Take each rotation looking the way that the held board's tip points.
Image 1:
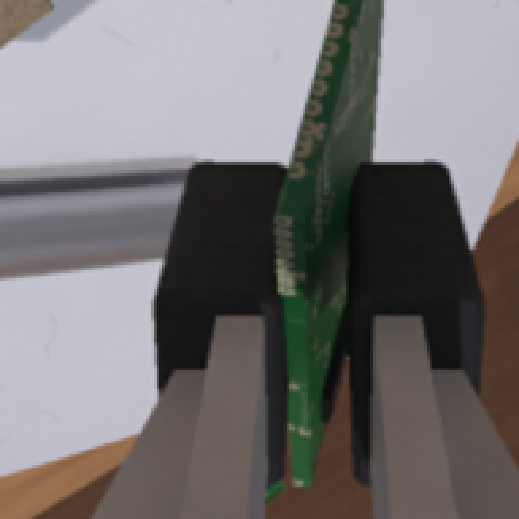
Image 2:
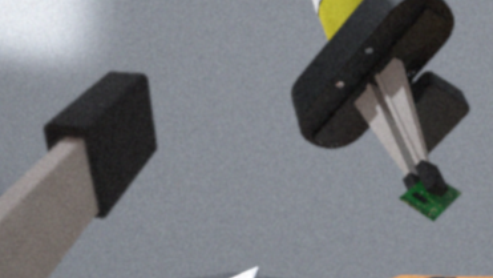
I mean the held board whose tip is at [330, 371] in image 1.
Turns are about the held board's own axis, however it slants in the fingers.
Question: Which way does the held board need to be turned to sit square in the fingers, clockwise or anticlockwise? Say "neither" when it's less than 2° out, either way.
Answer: Anticlockwise

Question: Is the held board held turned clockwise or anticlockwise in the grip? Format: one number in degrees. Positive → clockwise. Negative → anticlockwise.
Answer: 13
